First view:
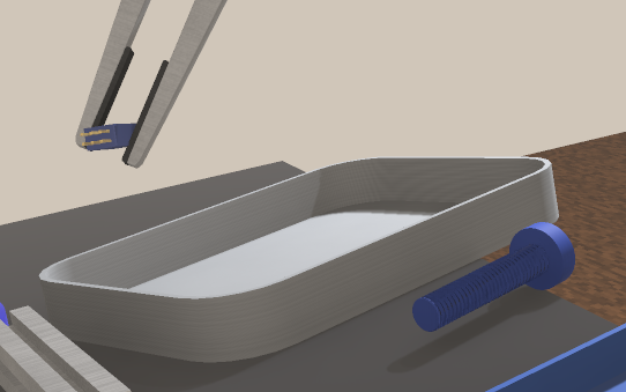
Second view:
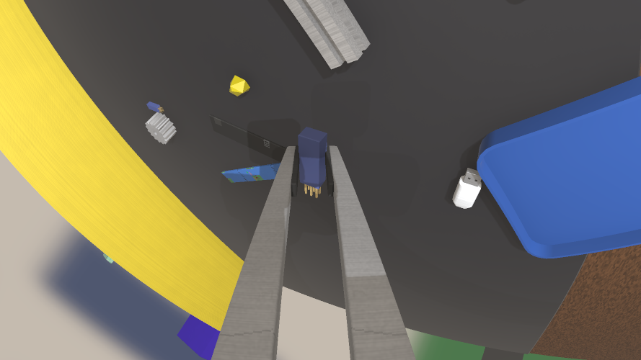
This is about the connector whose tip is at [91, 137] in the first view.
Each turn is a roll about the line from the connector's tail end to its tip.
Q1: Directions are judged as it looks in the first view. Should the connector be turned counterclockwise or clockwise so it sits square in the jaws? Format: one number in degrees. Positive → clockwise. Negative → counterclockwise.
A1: 28.4

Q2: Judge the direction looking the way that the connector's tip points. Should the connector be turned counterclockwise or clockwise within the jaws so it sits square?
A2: counterclockwise

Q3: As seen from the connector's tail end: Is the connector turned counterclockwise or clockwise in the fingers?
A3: clockwise

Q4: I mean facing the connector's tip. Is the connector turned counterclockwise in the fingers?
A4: yes

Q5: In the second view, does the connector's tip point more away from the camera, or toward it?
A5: away
